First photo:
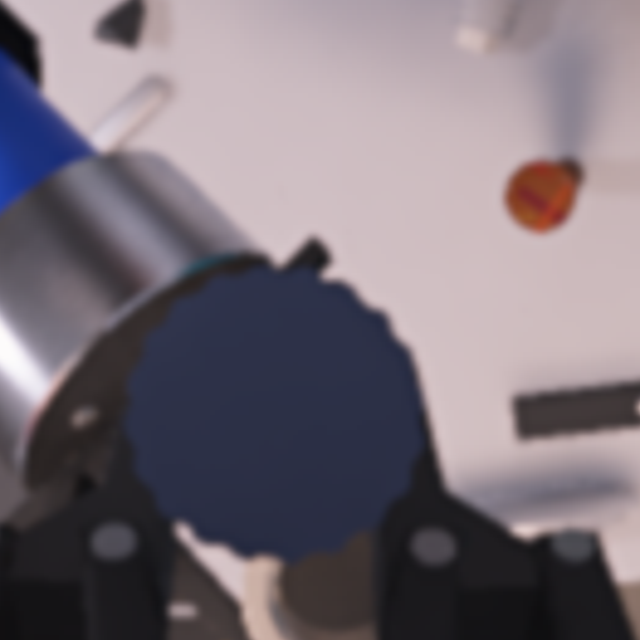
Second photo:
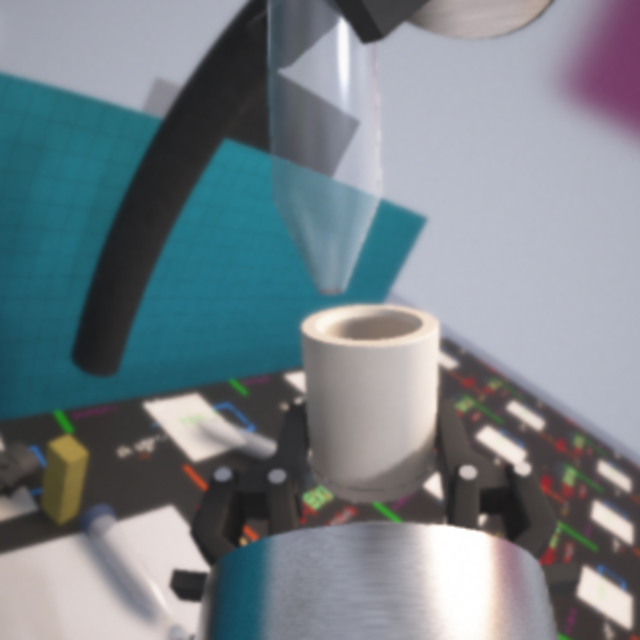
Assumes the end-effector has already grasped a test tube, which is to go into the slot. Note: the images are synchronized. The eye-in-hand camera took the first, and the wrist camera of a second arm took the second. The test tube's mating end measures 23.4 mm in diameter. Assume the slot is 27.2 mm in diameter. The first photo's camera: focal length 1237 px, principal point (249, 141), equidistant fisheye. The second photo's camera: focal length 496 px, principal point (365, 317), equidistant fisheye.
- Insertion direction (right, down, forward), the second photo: [0.02, 0.96, 0.29]
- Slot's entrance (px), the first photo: (349, 589)
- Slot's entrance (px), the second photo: (369, 322)
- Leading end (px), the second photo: (331, 291)
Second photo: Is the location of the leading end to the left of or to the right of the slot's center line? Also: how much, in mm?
Left, 9.5 mm
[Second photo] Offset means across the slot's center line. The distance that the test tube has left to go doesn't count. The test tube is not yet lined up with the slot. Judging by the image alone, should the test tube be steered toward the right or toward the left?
Toward the right
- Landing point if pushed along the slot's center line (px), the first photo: (275, 448)
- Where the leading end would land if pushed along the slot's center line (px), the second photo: (334, 360)
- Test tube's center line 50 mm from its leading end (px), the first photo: (275, 434)
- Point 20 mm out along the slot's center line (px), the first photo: (356, 600)
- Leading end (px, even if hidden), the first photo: (275, 446)
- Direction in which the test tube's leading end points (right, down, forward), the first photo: [0.02, 0.27, 0.96]
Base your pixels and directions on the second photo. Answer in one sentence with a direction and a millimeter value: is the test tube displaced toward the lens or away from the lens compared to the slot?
It is displaced 28.6 mm toward the lens.
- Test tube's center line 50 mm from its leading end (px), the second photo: (322, 67)
